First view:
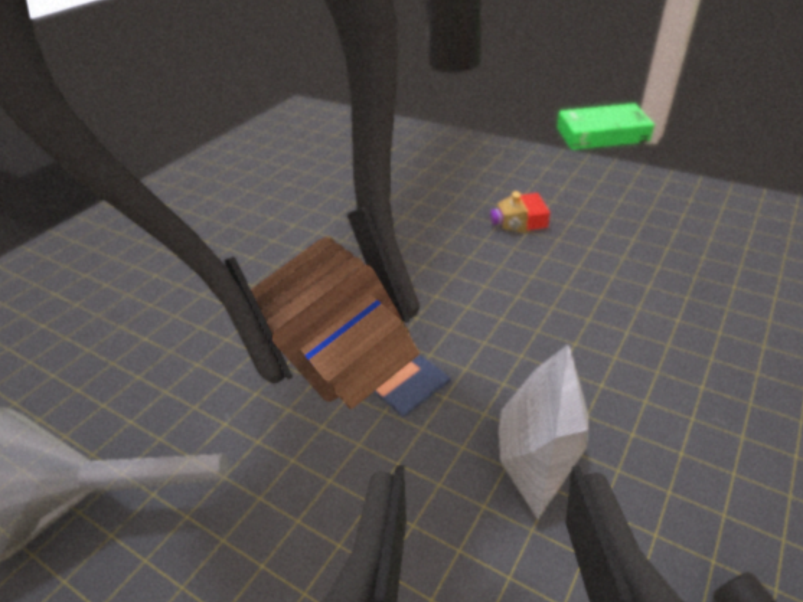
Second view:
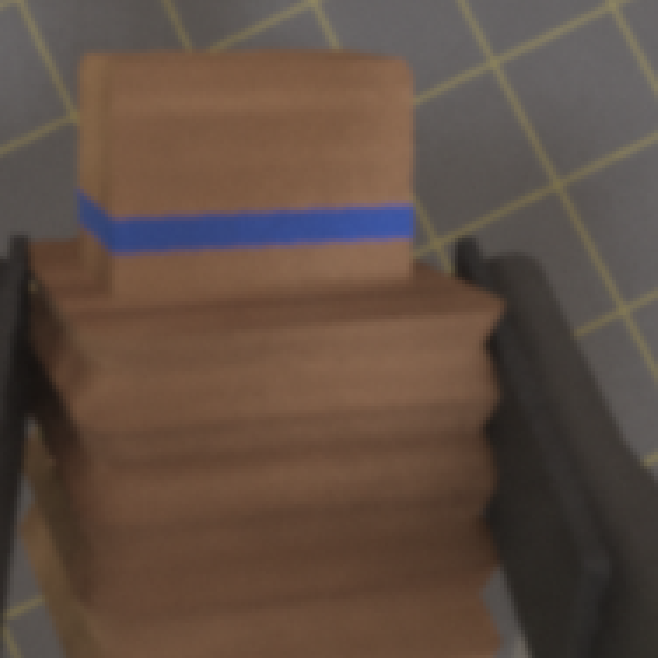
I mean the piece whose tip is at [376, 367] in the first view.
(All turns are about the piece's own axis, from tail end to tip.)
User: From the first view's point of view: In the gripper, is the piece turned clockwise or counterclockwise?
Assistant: counterclockwise
